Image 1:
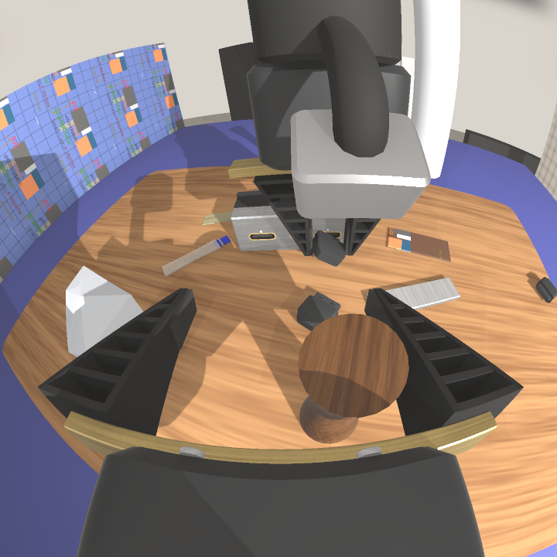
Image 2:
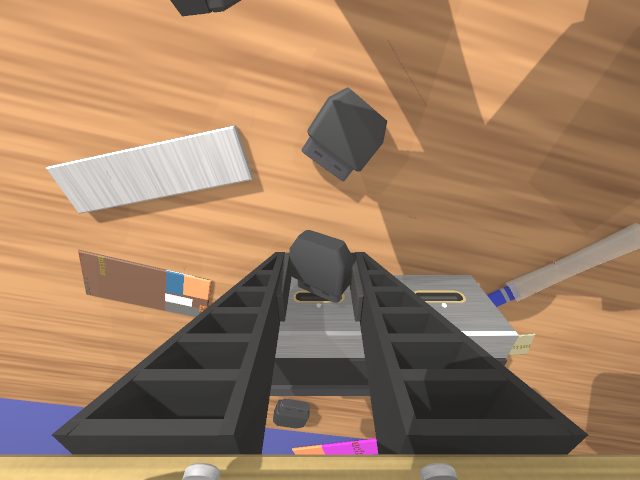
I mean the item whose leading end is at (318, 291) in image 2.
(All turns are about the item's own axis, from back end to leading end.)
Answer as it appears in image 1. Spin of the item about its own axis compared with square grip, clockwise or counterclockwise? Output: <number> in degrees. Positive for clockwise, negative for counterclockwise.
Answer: 30
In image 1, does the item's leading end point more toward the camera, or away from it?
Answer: away
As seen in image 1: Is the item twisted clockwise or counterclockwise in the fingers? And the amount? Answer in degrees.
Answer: 30° clockwise
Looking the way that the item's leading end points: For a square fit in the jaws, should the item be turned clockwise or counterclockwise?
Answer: counterclockwise
